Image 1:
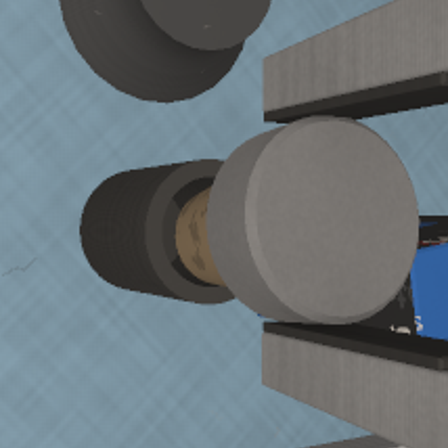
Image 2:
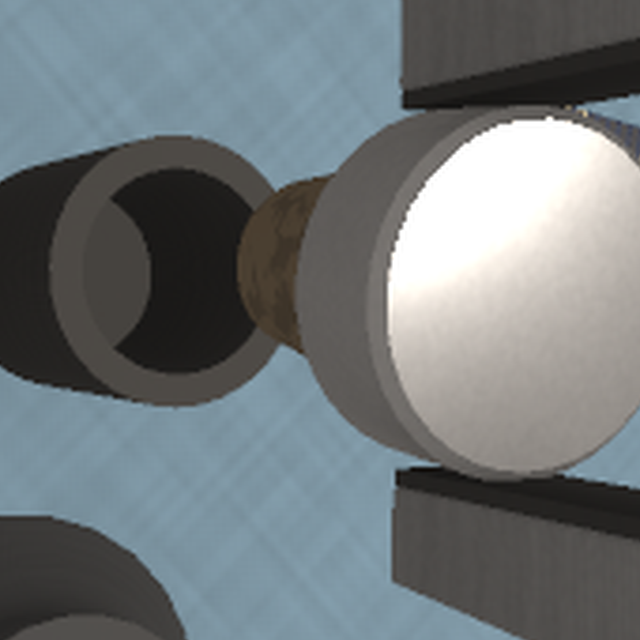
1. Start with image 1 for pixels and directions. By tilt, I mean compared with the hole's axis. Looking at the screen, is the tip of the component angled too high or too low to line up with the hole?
Too low
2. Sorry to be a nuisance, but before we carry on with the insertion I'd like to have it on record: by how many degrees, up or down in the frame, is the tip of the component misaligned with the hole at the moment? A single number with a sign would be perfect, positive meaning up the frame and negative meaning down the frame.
-5°
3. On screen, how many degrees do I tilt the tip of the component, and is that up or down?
5°, up
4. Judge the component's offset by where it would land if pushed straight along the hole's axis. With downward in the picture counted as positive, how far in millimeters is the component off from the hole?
+1 mm
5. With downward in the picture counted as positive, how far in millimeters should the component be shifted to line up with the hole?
-1 mm
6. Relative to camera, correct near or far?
Far
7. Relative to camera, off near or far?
Near
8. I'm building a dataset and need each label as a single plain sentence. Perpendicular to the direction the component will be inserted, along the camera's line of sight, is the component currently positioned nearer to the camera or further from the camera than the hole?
It is positioned nearer to the camera.
